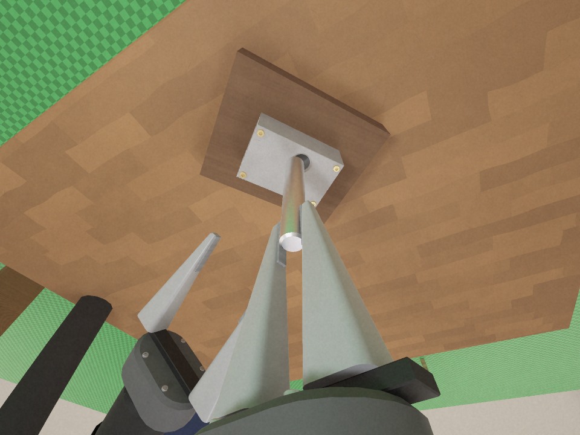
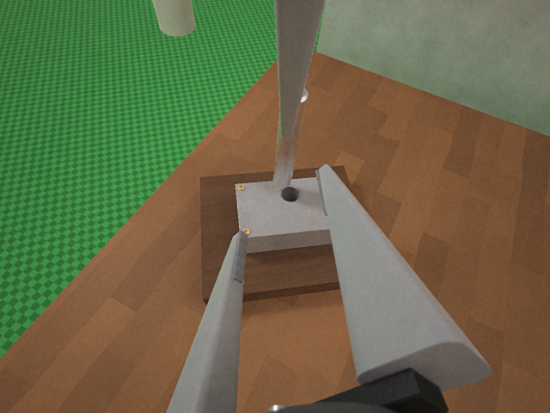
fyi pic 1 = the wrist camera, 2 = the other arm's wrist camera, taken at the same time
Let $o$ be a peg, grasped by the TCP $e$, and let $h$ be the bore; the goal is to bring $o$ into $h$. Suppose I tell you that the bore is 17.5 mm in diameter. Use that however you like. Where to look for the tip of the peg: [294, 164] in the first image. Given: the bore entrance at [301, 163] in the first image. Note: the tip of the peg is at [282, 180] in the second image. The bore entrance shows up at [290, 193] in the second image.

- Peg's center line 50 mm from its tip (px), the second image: [287, 144]
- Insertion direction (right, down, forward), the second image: [-0.06, 0.51, 0.86]
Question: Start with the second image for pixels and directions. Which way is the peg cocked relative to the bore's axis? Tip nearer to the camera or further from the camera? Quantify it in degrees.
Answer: Further, 1.9 deg
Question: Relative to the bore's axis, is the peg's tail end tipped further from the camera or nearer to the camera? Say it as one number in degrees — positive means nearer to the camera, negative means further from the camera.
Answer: 1.9
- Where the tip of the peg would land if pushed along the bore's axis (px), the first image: [294, 156]
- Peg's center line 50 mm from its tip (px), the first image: [293, 196]
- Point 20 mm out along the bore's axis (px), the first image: [301, 173]
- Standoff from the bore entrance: 16.1 mm
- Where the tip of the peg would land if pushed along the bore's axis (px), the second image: [280, 190]
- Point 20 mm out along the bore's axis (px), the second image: [292, 180]
